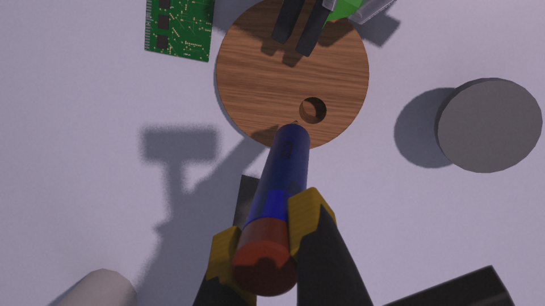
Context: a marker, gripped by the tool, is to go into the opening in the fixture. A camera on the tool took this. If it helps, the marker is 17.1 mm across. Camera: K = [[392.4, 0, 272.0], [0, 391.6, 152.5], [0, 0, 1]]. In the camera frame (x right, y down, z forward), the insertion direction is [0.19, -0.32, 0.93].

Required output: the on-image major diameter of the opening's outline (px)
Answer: 28
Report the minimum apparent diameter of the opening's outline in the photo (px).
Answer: 27
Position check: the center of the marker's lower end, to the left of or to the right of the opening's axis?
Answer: left
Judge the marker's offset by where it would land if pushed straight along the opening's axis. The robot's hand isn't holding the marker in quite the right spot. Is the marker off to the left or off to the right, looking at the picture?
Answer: It's off to the left.
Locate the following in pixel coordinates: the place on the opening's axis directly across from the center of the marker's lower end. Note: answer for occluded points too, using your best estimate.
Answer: (305, 128)
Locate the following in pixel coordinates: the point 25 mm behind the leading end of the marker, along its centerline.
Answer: (292, 136)
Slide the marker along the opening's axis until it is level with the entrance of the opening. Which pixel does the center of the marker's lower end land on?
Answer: (304, 105)
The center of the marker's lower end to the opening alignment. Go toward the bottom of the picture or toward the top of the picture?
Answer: down
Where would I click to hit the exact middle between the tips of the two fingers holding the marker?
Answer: (272, 225)
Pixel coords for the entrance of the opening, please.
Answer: (312, 110)
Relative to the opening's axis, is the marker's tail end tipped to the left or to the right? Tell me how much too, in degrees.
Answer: 4 degrees right
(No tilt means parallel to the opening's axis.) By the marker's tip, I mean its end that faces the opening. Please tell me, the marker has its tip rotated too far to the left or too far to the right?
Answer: Too far to the left.
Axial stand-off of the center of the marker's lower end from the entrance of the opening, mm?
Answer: Hard to tell from nearly end-on: about 33 to 60 mm. A look from the side would help.
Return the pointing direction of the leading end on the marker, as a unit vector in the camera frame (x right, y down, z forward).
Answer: [0.12, -0.36, 0.92]
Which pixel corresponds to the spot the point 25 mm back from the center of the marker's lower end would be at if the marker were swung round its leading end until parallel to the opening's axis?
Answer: (289, 134)
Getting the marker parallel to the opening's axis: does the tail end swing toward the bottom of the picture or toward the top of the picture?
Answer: up
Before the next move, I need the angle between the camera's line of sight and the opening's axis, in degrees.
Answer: 13
